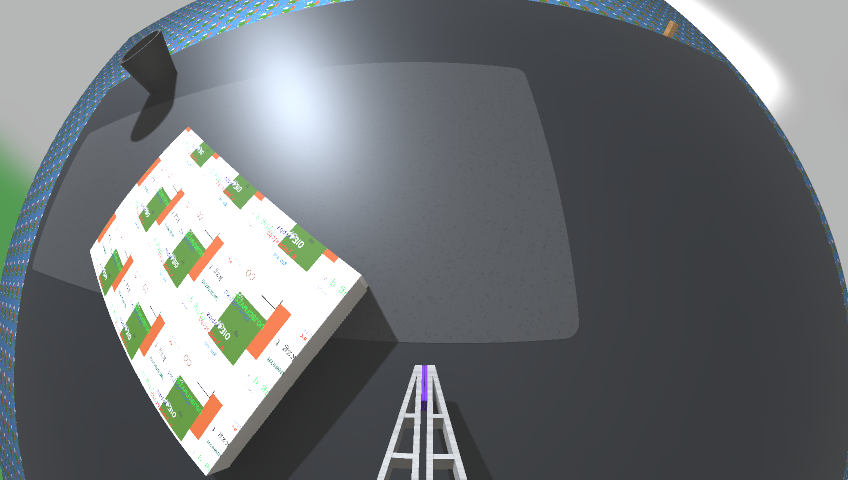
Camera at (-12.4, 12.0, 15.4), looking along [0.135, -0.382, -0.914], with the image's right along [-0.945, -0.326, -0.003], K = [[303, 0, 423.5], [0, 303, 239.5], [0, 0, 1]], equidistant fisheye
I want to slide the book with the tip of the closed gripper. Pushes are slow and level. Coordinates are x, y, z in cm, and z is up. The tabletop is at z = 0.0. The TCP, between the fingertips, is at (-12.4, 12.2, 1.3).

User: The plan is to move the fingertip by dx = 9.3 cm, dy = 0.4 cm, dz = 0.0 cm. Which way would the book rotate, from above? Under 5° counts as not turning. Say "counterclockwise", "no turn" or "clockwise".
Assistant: no turn

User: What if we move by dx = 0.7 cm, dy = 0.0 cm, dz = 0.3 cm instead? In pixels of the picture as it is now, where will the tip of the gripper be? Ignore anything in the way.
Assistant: (409, 365)
